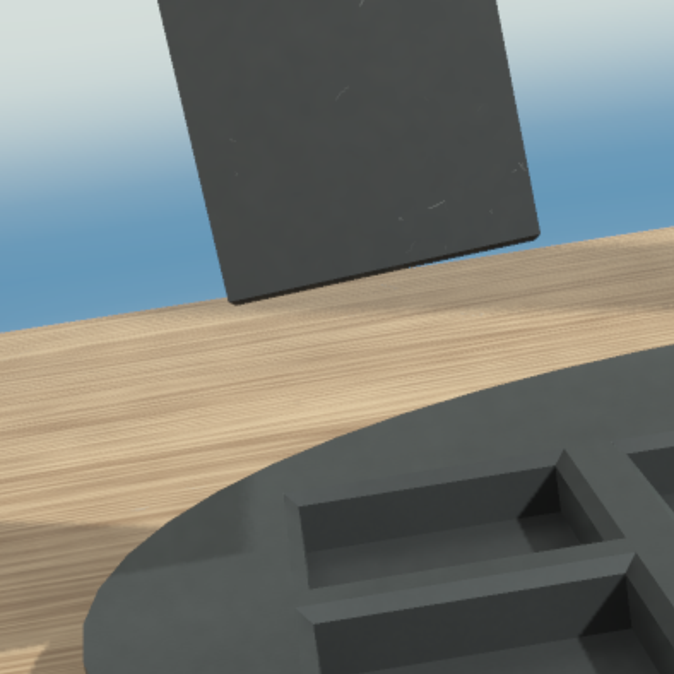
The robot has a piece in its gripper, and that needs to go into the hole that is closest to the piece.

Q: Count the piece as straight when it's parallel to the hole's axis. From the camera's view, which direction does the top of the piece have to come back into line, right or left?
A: Right
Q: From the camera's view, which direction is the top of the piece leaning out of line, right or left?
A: Left
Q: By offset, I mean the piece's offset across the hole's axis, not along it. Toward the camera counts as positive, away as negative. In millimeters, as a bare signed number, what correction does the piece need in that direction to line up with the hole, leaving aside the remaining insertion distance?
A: -11
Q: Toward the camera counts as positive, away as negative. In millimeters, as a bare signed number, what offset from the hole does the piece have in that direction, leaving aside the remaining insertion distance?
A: 11
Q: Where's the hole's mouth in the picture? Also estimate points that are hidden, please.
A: [440, 513]
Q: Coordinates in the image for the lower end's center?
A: [373, 249]
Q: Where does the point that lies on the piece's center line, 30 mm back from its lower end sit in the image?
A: [324, 22]
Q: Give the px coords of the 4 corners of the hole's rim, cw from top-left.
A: [296, 494], [553, 453], [608, 536], [307, 585]
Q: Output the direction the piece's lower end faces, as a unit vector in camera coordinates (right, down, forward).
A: [0.20, 0.93, 0.30]
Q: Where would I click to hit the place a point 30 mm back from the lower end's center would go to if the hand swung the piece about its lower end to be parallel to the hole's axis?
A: [338, 20]
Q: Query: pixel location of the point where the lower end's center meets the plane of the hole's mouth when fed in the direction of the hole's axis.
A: [416, 536]
